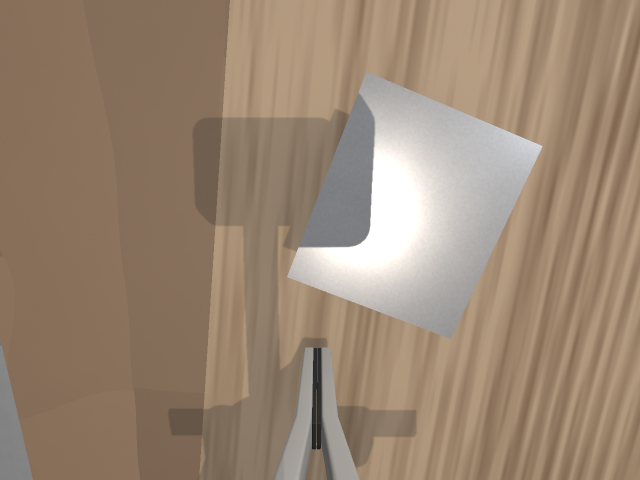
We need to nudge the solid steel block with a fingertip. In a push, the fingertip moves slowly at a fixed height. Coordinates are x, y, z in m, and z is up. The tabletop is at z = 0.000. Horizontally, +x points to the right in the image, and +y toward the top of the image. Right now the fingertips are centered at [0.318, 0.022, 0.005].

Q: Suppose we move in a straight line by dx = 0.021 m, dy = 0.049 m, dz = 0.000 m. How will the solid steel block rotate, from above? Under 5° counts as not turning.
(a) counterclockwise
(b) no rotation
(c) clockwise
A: b

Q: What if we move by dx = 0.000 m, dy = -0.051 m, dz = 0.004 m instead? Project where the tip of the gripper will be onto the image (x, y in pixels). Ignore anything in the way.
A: [317, 468]

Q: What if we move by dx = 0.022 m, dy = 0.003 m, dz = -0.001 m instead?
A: [365, 354]
